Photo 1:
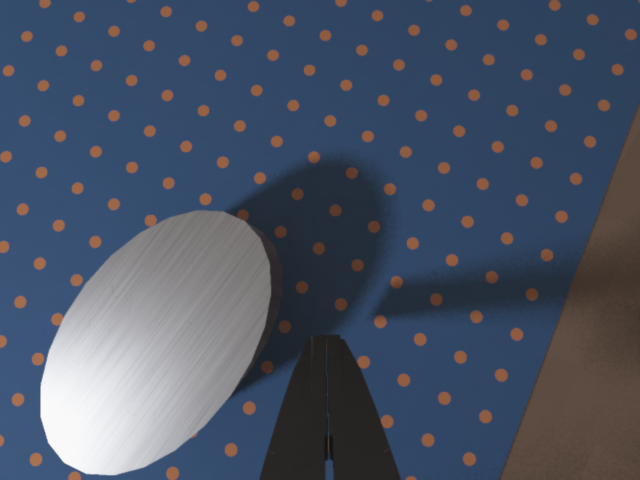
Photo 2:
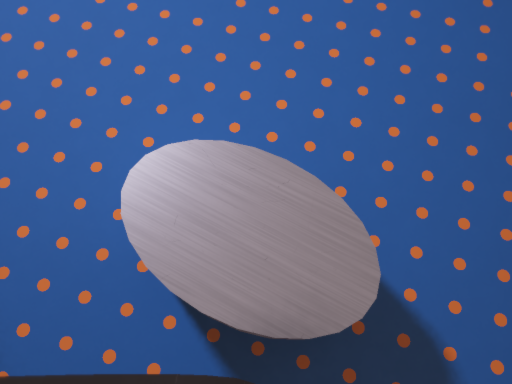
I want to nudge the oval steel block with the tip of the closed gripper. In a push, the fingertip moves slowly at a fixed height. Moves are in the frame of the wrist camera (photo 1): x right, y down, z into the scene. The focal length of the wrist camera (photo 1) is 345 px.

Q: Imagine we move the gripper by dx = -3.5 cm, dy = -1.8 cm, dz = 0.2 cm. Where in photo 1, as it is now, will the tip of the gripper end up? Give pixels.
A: (239, 299)

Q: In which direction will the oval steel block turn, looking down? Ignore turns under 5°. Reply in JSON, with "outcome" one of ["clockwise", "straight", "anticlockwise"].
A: {"outcome": "anticlockwise"}
